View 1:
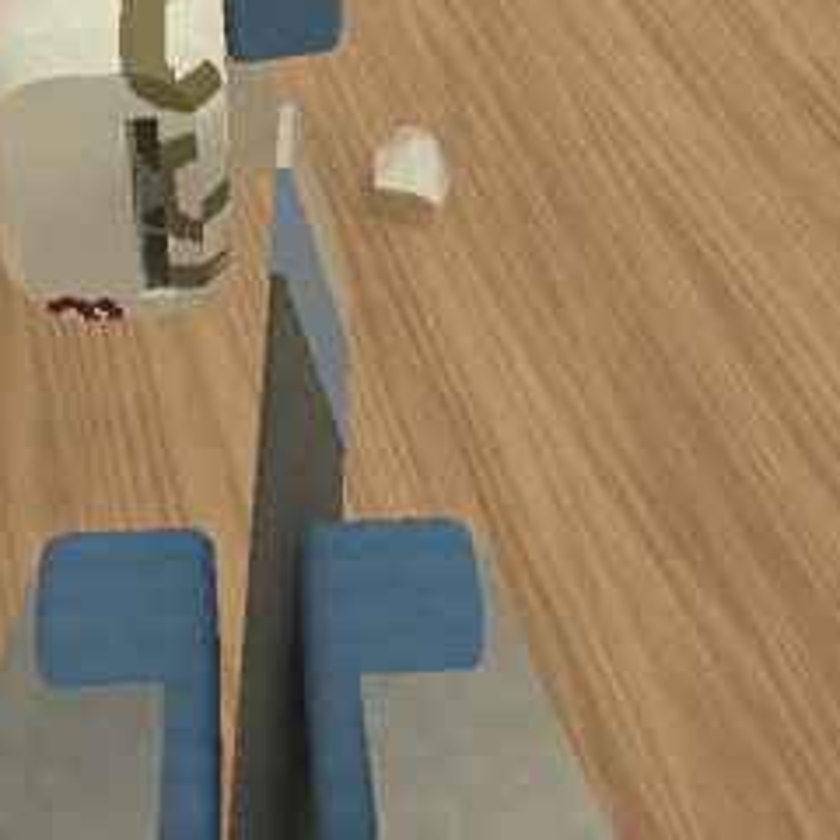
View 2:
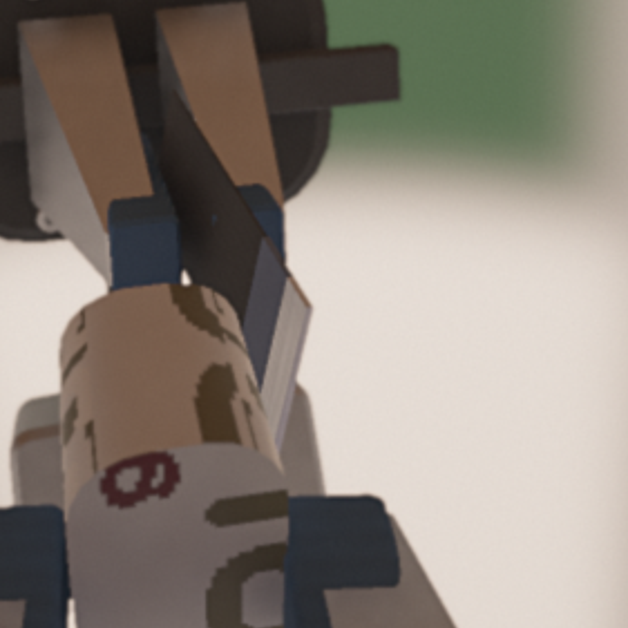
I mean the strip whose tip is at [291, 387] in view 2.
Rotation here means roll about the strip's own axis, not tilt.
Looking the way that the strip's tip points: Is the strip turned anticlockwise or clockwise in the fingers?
anticlockwise
